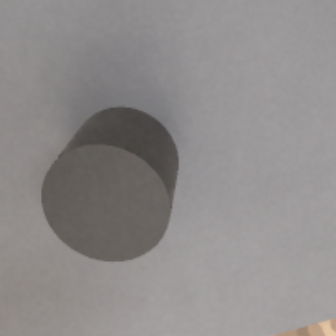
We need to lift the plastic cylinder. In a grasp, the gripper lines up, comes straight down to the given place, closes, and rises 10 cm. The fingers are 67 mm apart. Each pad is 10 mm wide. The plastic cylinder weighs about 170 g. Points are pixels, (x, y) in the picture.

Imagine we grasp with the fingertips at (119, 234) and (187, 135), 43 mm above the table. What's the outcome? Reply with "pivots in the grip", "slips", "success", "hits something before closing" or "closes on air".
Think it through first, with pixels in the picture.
Way in: a finger hits the plastic cylinder at (108, 249).
Answer: hits something before closing
